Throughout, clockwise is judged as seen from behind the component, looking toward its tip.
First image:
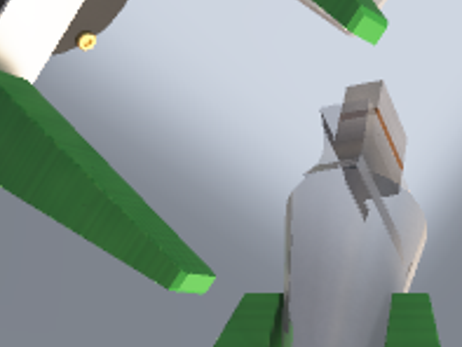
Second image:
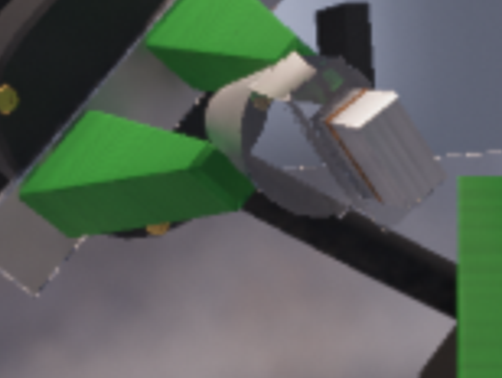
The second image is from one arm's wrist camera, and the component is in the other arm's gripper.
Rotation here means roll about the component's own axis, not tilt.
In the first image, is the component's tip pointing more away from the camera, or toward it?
away
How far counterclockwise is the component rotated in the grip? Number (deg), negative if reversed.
+13
